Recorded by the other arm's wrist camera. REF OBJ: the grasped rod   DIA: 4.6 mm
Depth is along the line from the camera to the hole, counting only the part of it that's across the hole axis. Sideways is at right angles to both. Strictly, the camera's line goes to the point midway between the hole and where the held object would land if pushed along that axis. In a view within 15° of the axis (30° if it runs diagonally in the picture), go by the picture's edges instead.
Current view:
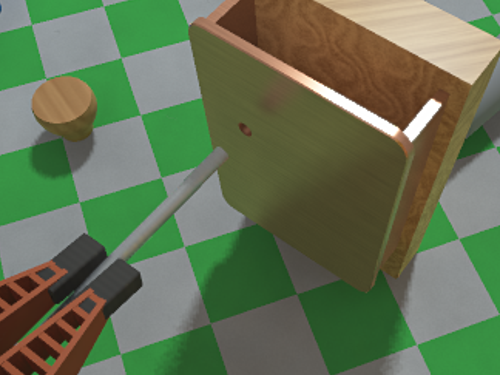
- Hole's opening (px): [245, 129]
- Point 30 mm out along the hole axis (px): [179, 198]
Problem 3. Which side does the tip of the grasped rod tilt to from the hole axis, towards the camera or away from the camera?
Towards
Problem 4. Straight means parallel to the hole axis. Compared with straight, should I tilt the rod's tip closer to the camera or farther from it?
Farther from the camera.
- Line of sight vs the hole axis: 63°
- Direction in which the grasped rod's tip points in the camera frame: [0.65, -0.73, 0.19]
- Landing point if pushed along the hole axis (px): [245, 129]
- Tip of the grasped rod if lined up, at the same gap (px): [223, 152]
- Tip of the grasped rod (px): [223, 152]
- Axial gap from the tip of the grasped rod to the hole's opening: 10.4 mm
